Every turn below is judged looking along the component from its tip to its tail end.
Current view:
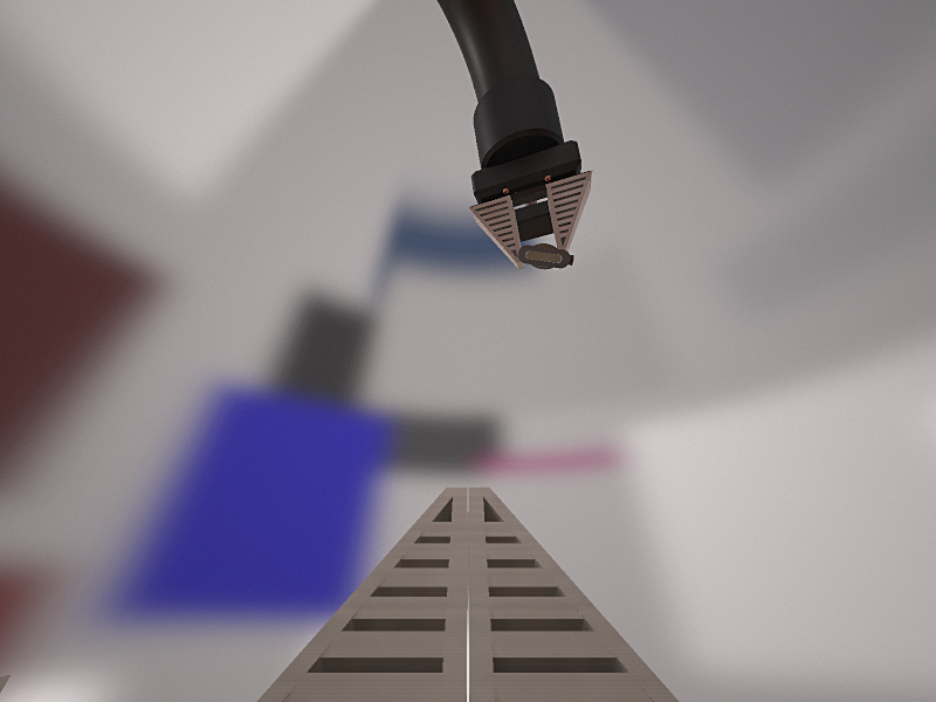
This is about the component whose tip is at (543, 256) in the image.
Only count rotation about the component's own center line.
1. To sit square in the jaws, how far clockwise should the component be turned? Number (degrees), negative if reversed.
-21
